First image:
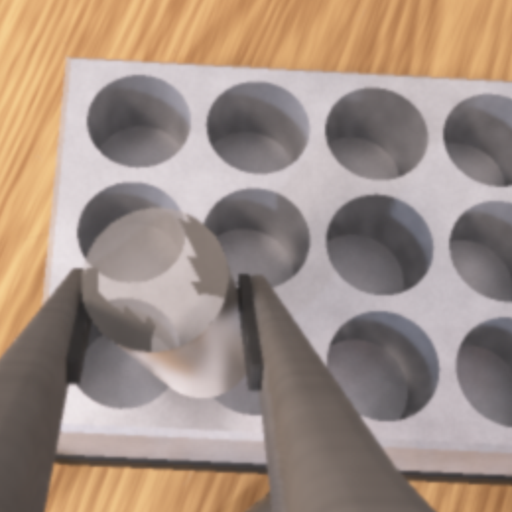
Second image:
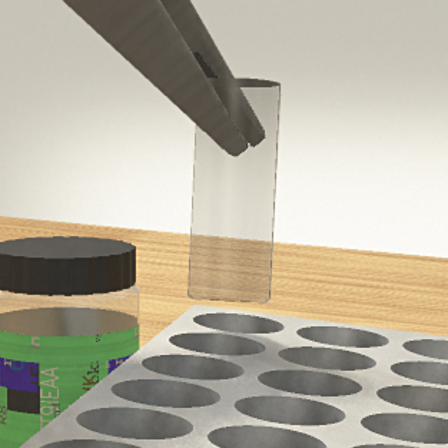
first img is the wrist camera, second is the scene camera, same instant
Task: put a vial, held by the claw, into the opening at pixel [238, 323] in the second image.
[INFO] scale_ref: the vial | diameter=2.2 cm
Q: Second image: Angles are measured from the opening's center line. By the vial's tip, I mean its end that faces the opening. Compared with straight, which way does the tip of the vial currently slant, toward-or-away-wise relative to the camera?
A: Toward the camera
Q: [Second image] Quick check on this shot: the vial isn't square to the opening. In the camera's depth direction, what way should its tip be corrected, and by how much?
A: Away from the camera, 11°
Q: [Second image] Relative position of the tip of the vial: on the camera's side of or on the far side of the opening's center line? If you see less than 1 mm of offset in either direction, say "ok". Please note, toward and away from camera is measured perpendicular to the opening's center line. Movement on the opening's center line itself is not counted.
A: Camera's side
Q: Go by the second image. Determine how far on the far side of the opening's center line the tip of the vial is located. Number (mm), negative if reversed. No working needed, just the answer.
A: -16.9
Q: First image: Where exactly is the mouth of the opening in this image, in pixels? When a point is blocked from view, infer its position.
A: (123, 352)
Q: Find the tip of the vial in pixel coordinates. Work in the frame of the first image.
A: (203, 346)
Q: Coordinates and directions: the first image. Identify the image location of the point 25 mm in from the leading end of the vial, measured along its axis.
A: (185, 322)
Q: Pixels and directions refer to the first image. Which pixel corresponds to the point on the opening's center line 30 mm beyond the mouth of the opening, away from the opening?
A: (117, 313)
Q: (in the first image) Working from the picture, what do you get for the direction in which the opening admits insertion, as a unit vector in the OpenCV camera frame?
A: [-0.03, 0.30, 0.95]
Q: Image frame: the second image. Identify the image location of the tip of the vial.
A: (229, 300)
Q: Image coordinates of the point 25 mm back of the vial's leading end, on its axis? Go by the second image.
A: (233, 205)
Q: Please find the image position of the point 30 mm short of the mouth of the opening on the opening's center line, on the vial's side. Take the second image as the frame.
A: (249, 214)
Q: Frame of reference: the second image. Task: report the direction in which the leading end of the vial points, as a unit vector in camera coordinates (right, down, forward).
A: [-0.04, 1.00, 0.07]
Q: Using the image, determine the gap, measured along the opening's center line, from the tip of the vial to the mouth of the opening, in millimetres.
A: 9.2
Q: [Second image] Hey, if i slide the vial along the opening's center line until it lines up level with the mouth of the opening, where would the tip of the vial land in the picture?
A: (225, 335)
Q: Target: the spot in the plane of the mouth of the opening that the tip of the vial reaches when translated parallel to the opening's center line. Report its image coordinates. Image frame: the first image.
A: (201, 356)
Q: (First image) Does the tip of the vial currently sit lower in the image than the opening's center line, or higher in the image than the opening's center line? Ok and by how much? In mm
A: 0.8 mm lower
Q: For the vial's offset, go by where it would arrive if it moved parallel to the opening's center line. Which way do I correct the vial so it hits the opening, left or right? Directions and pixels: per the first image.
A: left
